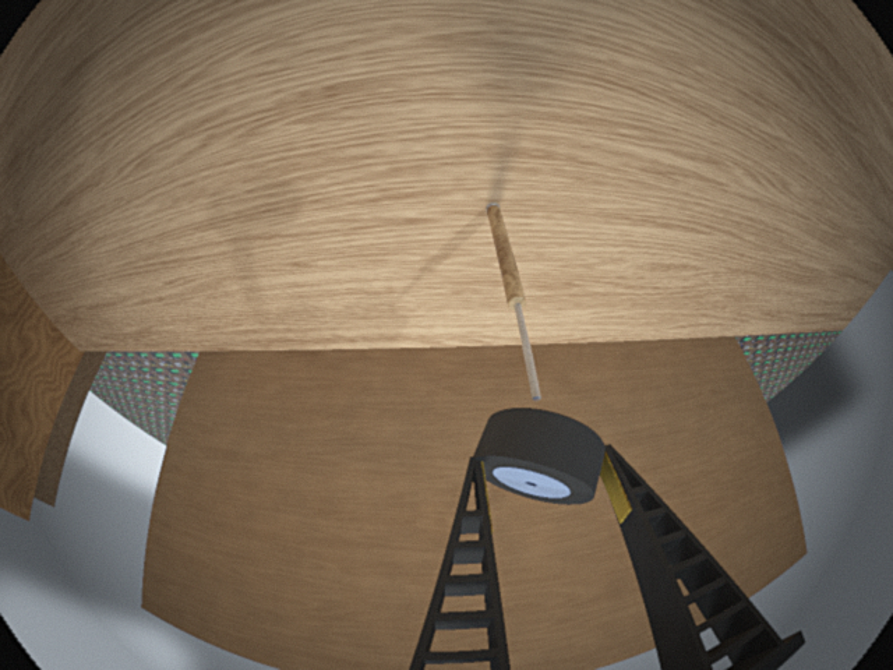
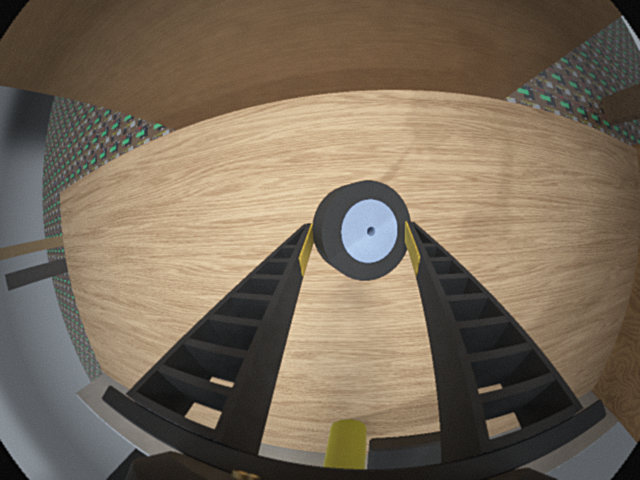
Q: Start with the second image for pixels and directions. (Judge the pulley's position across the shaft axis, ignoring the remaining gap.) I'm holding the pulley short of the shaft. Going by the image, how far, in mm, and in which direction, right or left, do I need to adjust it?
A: 1.0 mm, right

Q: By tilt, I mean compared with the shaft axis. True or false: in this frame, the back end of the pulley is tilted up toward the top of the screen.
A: True

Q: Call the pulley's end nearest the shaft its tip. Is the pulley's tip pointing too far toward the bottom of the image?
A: Yes

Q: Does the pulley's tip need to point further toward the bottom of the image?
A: No

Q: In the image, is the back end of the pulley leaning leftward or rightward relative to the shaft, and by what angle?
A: Rightward, 25°

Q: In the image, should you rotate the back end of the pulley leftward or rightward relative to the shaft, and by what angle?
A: Leftward, 25°
